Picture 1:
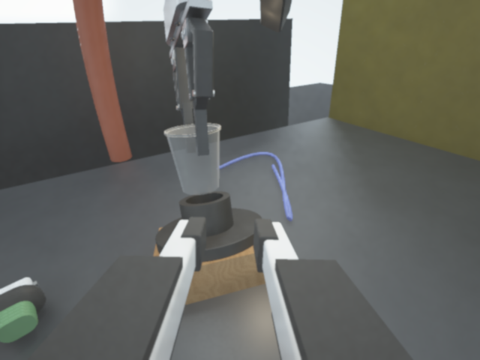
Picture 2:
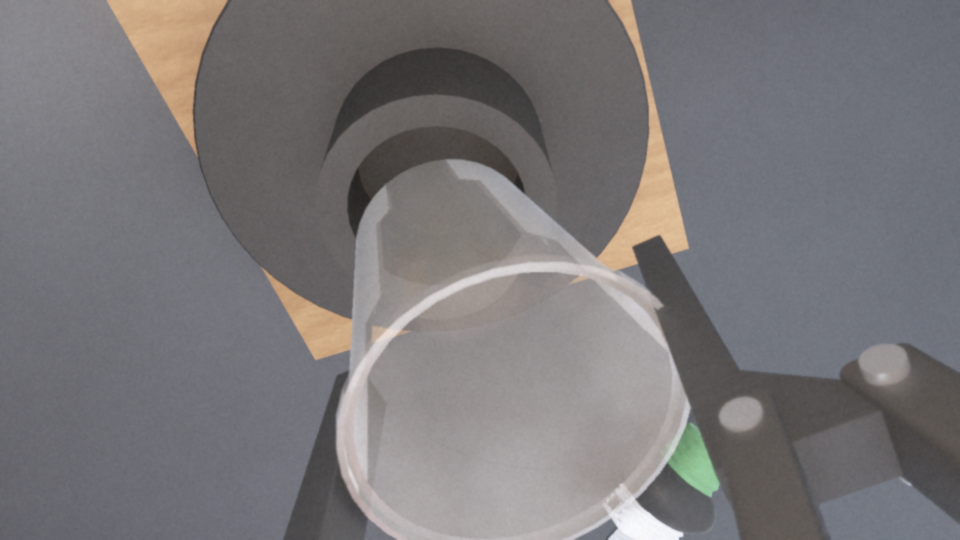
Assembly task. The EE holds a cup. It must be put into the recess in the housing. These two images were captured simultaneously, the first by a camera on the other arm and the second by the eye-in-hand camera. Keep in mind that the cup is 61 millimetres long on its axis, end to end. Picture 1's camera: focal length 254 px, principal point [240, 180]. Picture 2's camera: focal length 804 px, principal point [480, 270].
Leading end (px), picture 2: [446, 244]
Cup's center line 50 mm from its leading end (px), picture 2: [503, 380]
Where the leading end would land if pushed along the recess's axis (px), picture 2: [446, 215]
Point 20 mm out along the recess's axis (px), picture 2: [436, 256]
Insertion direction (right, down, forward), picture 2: [-0.03, -0.53, 0.84]
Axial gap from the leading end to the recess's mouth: 12.6 mm
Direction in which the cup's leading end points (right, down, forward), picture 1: [0.07, 0.92, 0.38]

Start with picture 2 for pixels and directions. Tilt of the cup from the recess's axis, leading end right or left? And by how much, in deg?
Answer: Left, 11 degrees

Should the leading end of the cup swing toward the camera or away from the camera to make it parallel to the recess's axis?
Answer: Toward

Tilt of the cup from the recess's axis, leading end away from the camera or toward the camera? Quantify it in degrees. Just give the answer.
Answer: Away, 5 degrees
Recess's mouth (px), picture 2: [437, 210]
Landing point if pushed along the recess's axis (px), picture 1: [202, 198]
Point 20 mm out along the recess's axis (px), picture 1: [201, 179]
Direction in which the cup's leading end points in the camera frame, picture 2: [-0.22, -0.46, 0.86]

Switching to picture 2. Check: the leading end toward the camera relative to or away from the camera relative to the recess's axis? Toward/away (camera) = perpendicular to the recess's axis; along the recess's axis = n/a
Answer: Away

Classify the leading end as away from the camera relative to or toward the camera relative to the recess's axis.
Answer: Away
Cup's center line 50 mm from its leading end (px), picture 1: [194, 140]
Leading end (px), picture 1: [201, 187]
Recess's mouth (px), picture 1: [204, 198]
